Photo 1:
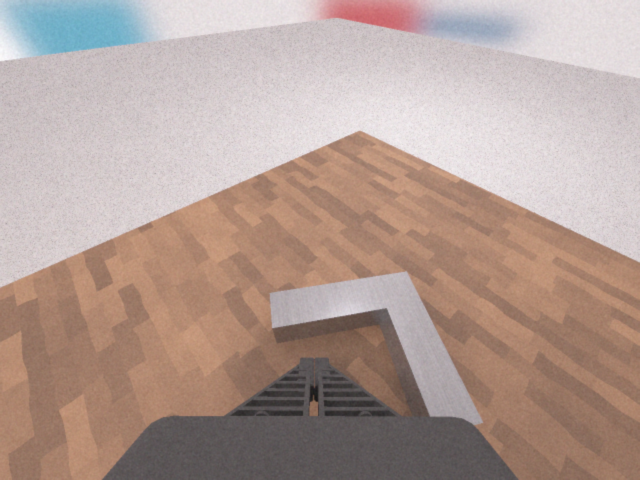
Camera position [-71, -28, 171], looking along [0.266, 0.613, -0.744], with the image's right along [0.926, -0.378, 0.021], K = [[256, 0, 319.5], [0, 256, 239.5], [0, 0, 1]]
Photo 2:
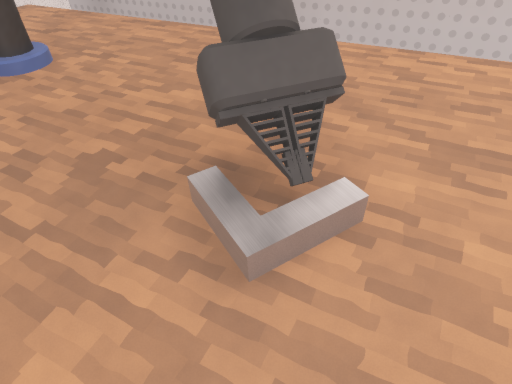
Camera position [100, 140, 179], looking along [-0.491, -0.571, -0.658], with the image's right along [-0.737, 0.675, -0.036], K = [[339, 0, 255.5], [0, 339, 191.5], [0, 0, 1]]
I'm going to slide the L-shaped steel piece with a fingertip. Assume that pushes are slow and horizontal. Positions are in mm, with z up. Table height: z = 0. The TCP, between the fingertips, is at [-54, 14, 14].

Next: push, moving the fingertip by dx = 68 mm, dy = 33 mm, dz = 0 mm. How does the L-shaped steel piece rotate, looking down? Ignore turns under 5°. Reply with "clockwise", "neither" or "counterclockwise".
clockwise

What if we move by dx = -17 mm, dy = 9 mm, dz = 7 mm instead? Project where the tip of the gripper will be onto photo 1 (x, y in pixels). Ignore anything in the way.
[280, 357]

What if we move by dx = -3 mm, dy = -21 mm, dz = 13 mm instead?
[325, 402]

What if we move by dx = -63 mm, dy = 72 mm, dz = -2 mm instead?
[191, 297]

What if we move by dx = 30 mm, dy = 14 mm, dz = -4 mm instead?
[348, 326]

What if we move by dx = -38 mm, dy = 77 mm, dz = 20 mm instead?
[218, 263]

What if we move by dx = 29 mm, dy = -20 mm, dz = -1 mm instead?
[375, 379]
